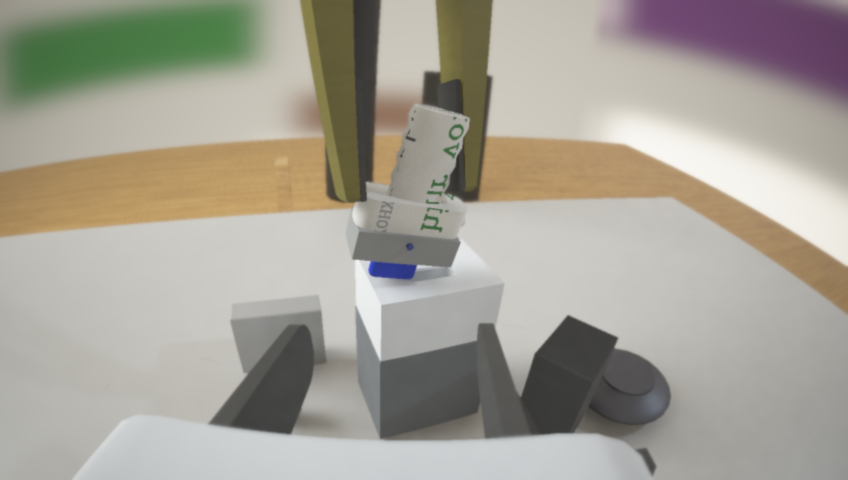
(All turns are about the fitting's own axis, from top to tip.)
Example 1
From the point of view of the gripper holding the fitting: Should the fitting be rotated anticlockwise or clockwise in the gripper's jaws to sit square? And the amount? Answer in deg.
anticlockwise, 7°

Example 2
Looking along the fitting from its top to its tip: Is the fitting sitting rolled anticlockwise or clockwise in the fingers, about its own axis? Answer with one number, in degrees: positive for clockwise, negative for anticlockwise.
7
